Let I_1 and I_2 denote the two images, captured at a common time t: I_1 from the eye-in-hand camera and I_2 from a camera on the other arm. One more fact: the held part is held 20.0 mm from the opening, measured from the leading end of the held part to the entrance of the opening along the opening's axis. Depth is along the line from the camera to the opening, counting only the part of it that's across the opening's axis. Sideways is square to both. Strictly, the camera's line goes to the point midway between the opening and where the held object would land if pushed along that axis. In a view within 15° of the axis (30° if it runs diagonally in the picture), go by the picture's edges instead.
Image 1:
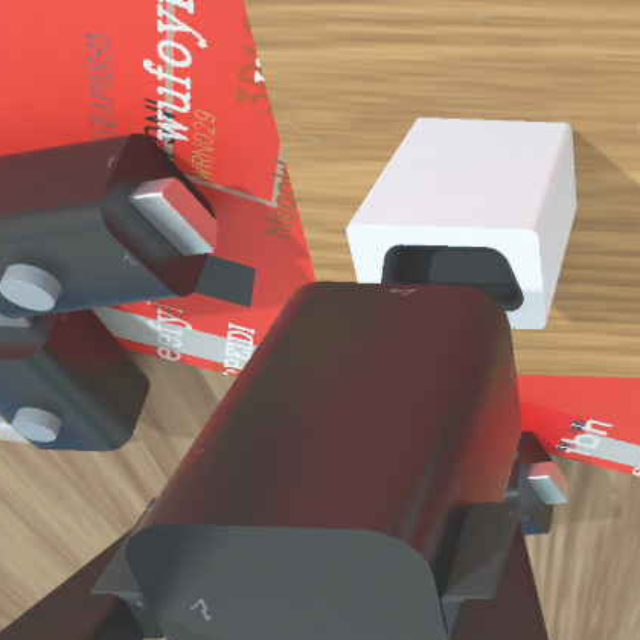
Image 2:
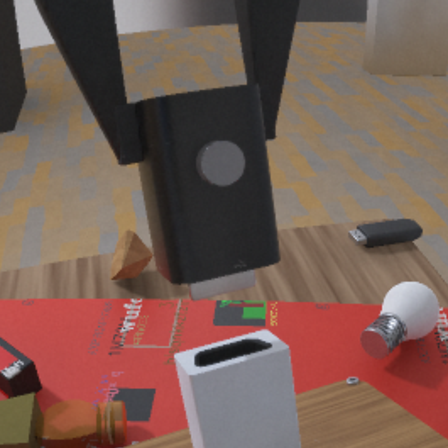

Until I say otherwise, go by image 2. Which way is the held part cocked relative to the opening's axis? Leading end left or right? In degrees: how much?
0.0°
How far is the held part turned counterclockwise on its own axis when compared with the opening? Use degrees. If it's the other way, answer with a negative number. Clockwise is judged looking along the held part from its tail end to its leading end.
0.0
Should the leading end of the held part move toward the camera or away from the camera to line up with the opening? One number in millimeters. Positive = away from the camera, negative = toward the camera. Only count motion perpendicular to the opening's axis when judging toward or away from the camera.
0.3
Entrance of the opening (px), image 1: [449, 278]
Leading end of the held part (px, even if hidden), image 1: [422, 342]
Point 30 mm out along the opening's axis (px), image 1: [407, 376]
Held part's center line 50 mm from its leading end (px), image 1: [325, 567]
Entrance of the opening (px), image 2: [230, 351]
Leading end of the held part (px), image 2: [220, 290]
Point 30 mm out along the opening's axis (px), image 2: [215, 258]
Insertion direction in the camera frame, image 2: [0.12, 0.90, 0.42]
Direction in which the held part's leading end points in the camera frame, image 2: [0.12, 0.90, 0.42]
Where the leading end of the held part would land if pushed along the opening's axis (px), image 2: [230, 351]
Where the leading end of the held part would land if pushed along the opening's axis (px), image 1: [449, 280]
